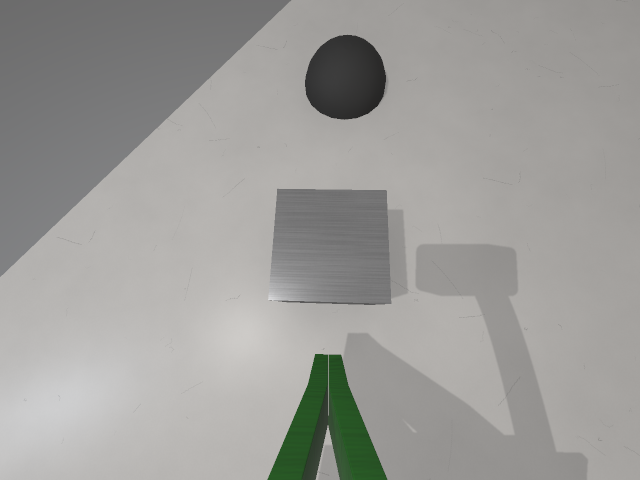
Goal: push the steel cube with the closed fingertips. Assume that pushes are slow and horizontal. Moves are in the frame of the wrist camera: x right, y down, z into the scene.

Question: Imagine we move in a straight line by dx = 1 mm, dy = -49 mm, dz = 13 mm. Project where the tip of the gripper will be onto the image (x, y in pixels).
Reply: (329, 266)

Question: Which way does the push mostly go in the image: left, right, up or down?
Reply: up

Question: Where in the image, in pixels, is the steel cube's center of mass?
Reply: (330, 254)

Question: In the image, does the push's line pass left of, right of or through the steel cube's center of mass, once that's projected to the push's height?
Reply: Through it

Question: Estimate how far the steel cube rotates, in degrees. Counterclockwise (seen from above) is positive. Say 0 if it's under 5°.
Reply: 0

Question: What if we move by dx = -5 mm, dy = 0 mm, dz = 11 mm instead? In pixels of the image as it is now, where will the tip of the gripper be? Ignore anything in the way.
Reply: (317, 362)

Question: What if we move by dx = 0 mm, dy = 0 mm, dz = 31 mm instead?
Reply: (326, 346)

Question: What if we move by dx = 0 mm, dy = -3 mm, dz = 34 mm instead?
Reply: (327, 339)

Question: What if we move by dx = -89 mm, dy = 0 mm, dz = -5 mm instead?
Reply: (132, 379)

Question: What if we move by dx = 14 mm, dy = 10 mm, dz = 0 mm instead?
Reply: (357, 393)

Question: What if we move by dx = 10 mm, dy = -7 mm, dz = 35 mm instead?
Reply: (343, 332)

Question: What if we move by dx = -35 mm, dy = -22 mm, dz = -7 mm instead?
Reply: (250, 331)

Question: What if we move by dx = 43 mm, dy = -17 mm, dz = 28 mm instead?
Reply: (400, 319)
